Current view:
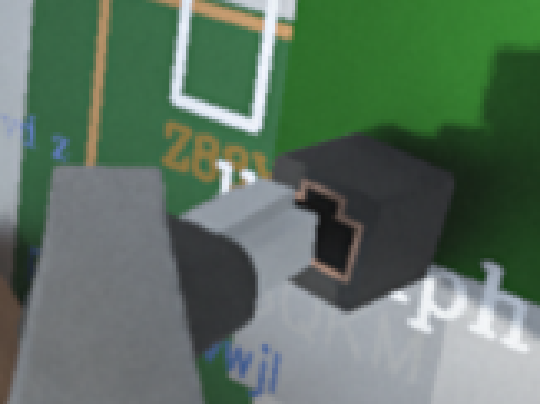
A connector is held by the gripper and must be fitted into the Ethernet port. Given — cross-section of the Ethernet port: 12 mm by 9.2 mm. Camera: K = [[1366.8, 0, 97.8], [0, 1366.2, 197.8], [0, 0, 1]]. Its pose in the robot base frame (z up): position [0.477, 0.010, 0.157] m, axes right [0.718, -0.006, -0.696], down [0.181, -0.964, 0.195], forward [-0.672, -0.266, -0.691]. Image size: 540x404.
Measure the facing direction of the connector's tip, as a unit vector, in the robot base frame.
[-0.03, 0.13, -0.99]
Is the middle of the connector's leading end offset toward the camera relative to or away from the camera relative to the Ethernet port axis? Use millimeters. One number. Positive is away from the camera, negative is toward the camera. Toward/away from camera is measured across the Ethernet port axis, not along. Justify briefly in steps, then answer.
Tip at (275, 223), Ethernet port at (313, 233)
Gap along the axis ≈ 9.4 mm
Pushed straight in, it lands at (320, 208)
Its miss has a component of 14.7 px toward the camera
Scale that way ≈ 6.27 px/mm
Offset = 14.7 / 6.27 = 2.3 mm
Final answer: -2.3
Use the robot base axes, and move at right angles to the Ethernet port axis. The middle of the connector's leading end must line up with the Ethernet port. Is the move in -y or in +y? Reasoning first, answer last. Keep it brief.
Move down in the image ≈ 2.7 mm, along [0.45, -0.89, 0.00]
Move away from the camera ≈ 2.4 mm, along [-0.89, -0.45, 0.00]
y: 2.7 × -0.89 + 2.4 × -0.45 = -3.5 mm
Final answer: -y
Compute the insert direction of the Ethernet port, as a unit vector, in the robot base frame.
[0.00, 0.00, -1.00]
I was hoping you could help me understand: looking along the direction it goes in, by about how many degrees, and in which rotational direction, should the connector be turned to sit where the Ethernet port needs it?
5° clockwise
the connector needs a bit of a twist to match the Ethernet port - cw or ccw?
cw
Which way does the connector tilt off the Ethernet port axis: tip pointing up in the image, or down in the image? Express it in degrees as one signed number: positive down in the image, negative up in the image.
-8
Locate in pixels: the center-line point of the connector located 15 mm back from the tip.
(199, 267)
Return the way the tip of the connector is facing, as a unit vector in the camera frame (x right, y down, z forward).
[0.67, -0.33, 0.67]
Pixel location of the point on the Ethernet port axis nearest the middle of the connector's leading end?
(268, 249)
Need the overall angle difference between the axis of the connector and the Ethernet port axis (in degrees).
8°
